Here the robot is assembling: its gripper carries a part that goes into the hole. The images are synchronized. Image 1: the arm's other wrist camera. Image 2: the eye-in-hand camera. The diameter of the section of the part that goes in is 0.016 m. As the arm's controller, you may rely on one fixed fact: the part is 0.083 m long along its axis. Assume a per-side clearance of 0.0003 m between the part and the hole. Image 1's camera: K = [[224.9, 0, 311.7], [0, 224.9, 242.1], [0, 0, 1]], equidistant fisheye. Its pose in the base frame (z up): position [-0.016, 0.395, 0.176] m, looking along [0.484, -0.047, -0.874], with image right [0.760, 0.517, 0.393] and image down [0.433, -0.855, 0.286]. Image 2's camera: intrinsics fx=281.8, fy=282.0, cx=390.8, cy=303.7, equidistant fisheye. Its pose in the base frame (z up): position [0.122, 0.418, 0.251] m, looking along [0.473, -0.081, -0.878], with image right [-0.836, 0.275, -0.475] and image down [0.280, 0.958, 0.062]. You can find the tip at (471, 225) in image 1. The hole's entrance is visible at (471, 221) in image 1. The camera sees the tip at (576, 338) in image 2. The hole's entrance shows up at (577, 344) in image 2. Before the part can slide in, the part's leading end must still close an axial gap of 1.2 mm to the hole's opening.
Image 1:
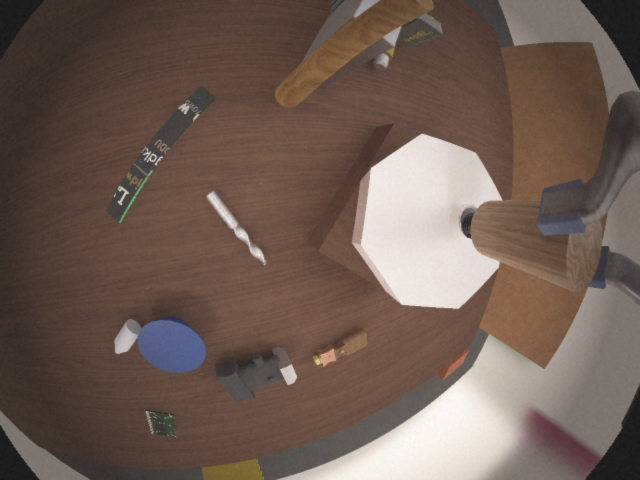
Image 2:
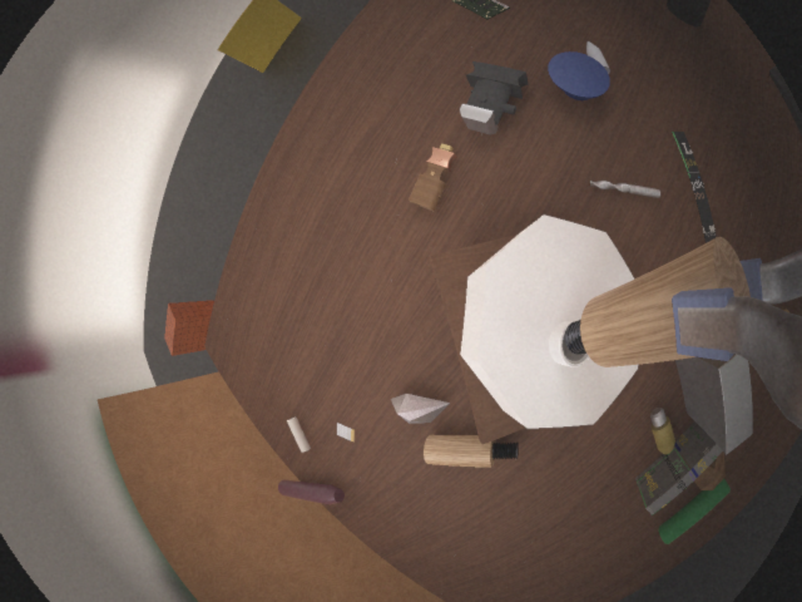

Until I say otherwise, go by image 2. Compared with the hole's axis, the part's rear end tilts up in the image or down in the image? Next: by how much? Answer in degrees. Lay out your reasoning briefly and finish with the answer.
Tip at (576, 338)
50 mm back along its center line: (655, 317)
If it were straight, that would be at (657, 340)
The difference has a component of 23.1 px up in the image
At about 3.07 px/mm, that's 23.1 / 3.07 = 7.5 mm
Its rear end leans asin(7.5 / 50) = 9° that way, so its tip points down in the image
Answer: up, 9°
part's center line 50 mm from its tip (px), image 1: (526, 235)
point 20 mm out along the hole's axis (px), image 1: (492, 219)
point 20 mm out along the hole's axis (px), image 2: (603, 346)
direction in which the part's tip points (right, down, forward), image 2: [0.01, 0.23, 0.97]
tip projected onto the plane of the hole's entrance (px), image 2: (575, 338)
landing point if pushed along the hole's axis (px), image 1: (470, 225)
